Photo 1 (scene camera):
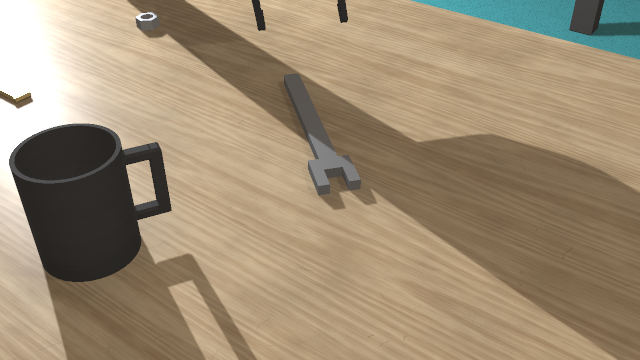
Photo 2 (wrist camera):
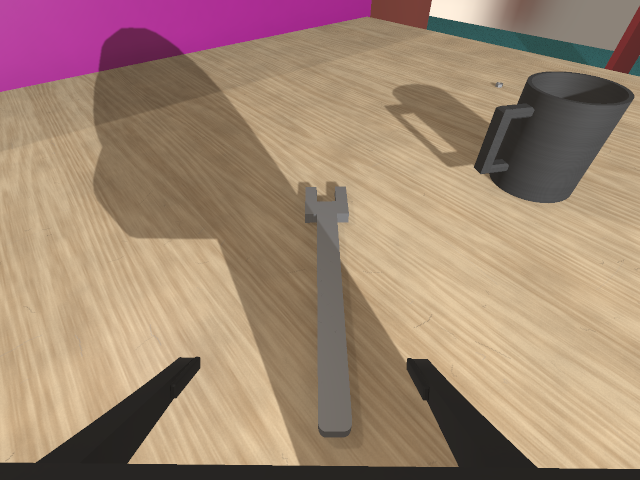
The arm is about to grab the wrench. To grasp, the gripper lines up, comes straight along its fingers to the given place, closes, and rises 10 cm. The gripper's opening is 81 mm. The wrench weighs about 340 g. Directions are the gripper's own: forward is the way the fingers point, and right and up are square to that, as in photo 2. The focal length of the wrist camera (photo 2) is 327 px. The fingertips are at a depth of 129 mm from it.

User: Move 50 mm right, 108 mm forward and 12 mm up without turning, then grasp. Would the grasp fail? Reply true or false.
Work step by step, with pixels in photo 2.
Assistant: Open fingertips: (325, 279) and (438, 279)
Their height above the table: 9 mm
Way in: a finger hits the wrench at (323, 283).
Answer: true
